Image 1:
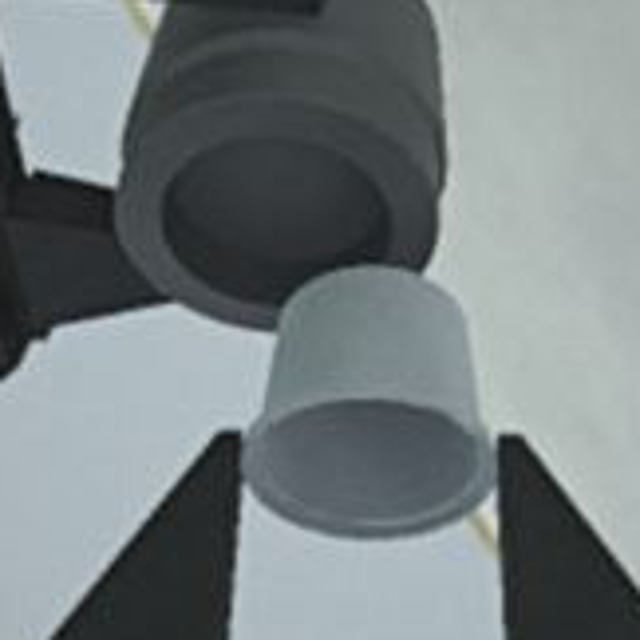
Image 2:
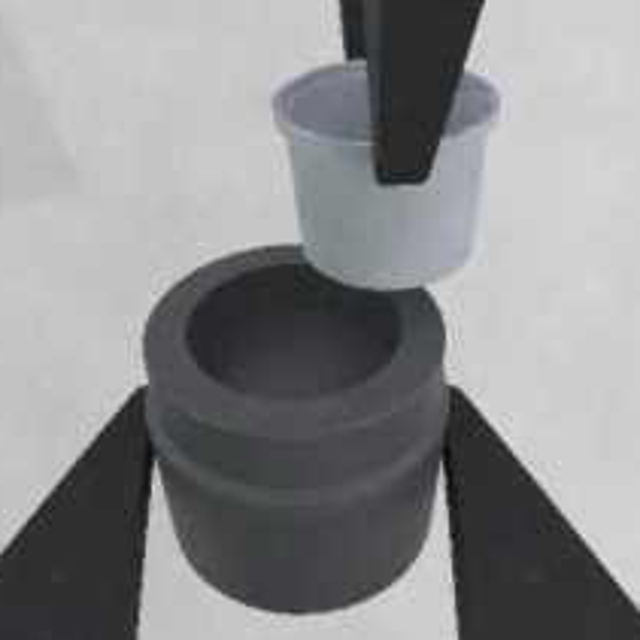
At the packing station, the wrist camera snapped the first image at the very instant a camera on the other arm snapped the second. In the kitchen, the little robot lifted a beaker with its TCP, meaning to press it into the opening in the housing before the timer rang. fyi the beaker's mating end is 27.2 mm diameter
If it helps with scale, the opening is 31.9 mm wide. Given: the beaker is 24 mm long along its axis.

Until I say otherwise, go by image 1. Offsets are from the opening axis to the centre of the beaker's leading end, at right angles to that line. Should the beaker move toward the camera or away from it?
toward

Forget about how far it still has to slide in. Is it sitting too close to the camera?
No

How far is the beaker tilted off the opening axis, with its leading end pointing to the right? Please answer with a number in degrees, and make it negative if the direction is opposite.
1

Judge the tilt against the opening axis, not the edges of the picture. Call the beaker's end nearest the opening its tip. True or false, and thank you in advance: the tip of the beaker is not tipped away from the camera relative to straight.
False

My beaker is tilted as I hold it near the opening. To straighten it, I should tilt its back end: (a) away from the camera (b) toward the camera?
a
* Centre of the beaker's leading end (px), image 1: (373, 336)
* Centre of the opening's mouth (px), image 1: (275, 228)
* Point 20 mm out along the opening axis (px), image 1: (262, 341)
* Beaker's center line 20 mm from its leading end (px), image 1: (370, 449)
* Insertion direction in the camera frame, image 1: [0.01, -0.72, 0.70]
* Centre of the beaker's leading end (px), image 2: (388, 238)
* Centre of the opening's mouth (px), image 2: (293, 324)
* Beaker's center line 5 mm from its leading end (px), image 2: (387, 210)
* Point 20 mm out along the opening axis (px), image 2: (288, 205)
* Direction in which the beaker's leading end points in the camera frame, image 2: [0.07, 0.80, 0.59]
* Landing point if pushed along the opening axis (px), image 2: (387, 267)
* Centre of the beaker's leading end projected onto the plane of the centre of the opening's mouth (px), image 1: (374, 307)
